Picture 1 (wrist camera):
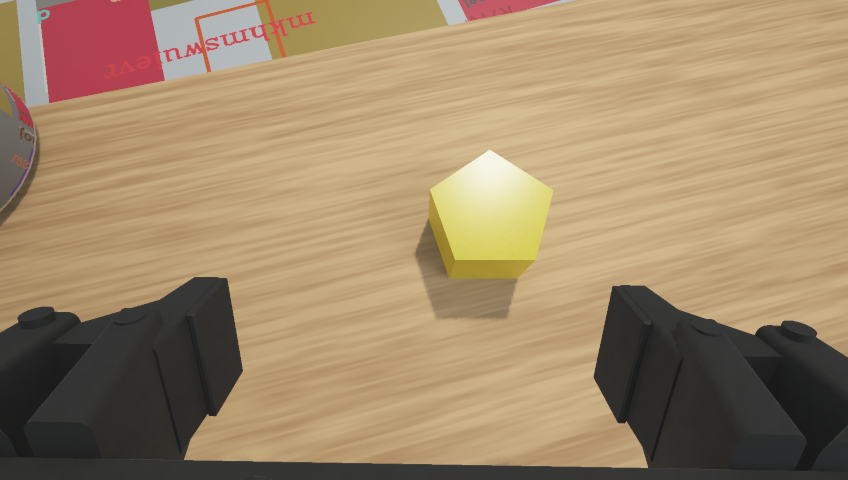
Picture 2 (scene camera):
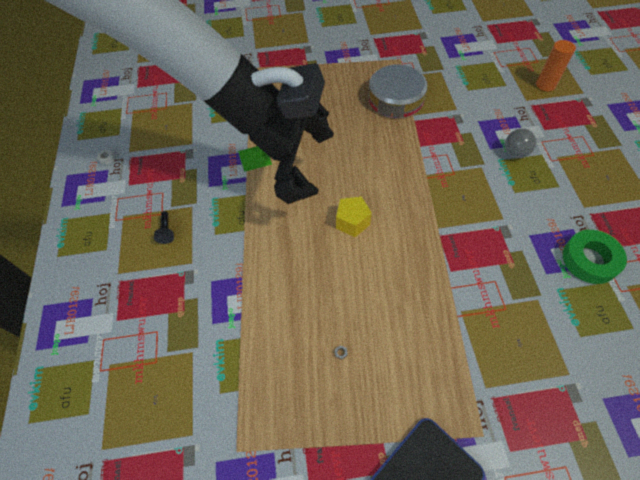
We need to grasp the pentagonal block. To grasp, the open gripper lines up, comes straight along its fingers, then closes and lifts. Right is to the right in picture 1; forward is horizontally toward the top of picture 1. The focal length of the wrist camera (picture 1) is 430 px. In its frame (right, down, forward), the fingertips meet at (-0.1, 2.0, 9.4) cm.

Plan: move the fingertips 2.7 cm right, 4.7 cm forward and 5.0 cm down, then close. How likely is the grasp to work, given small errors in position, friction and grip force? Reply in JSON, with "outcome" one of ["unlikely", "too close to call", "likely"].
{"outcome": "too close to call"}
